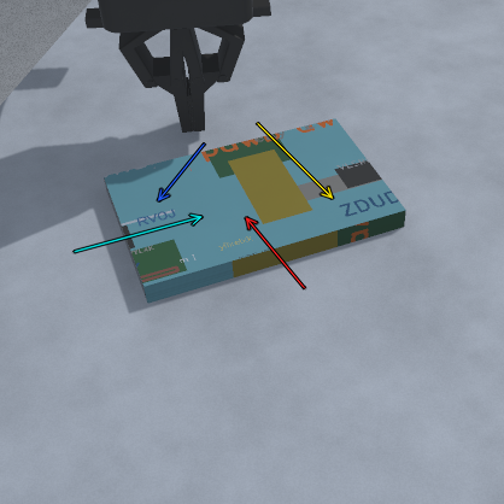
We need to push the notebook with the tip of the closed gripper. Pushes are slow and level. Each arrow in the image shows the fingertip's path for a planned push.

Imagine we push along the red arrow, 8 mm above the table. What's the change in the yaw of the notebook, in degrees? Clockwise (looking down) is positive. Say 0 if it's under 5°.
14
